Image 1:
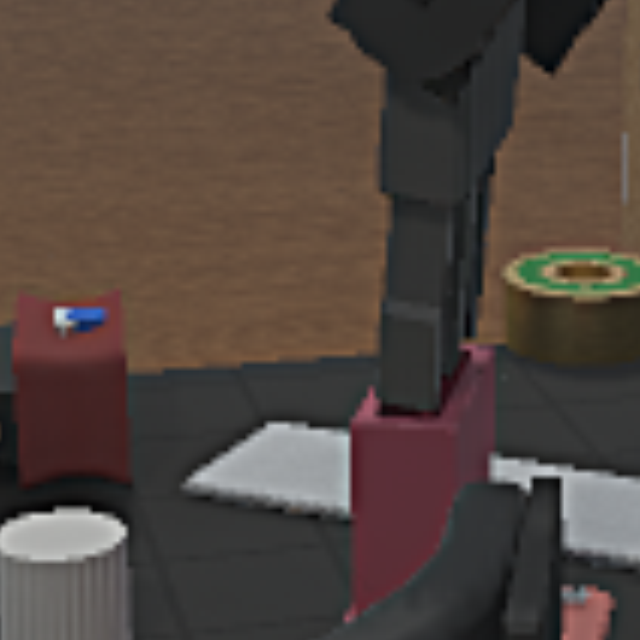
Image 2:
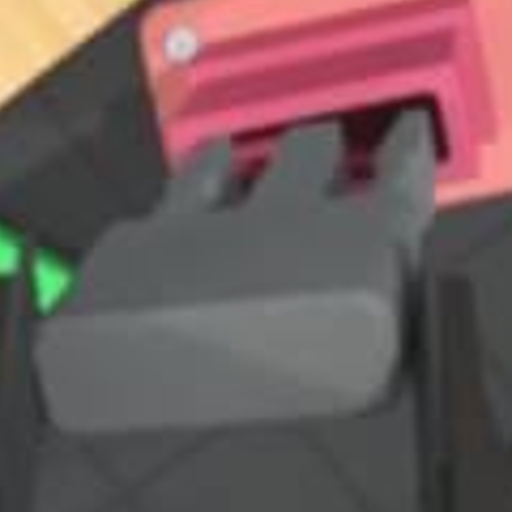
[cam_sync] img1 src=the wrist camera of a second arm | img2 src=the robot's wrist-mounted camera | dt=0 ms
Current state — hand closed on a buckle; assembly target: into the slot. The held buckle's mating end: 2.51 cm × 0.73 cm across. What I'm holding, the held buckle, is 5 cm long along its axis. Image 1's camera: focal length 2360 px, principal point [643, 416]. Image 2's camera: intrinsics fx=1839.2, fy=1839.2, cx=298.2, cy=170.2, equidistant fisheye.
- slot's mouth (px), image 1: [425, 381]
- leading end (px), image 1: [427, 365]
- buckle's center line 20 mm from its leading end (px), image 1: [441, 214]
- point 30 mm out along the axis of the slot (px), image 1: [425, 140]
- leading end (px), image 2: [321, 156]
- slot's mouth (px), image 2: [322, 151]
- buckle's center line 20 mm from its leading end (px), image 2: [283, 229]
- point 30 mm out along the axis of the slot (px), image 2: [295, 220]
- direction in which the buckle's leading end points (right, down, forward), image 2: [0.18, -0.33, 0.93]
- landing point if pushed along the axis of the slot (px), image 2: [322, 152]
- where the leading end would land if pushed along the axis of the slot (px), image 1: [427, 381]
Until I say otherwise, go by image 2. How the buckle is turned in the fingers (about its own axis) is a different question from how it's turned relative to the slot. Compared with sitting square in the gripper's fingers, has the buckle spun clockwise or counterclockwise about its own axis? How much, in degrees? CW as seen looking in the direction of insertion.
10.4° counterclockwise
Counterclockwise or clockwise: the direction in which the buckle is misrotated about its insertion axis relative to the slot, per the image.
clockwise
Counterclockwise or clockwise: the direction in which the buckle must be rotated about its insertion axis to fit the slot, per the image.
counterclockwise
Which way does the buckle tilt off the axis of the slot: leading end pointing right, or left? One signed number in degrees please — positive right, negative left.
+5.4
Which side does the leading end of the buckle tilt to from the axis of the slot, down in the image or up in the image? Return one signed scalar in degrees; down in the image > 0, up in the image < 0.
-7.6
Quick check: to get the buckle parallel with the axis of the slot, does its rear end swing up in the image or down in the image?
up
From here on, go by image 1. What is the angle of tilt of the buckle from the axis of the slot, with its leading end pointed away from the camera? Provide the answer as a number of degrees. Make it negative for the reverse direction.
+8.1
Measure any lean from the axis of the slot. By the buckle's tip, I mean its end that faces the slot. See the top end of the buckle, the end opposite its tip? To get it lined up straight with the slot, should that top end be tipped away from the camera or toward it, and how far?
Away from the camera, 8.1 degrees.
